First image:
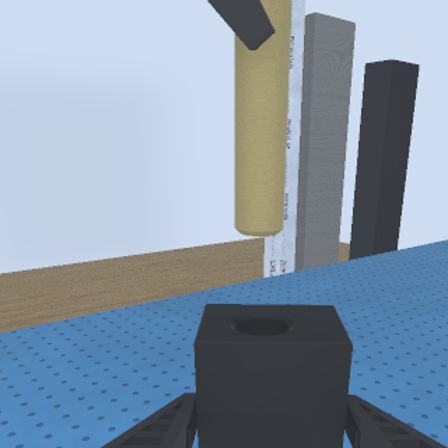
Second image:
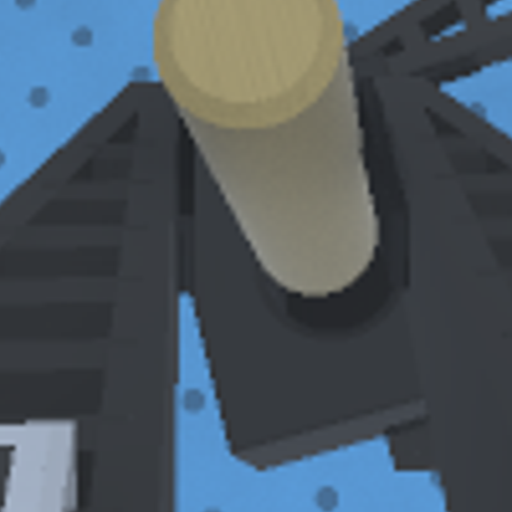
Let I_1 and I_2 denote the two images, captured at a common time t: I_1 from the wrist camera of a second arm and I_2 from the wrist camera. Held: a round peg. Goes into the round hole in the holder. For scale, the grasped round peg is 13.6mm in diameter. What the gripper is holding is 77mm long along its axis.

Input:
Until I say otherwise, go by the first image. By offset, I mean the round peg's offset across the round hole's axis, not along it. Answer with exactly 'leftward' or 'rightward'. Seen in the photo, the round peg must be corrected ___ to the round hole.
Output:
rightward
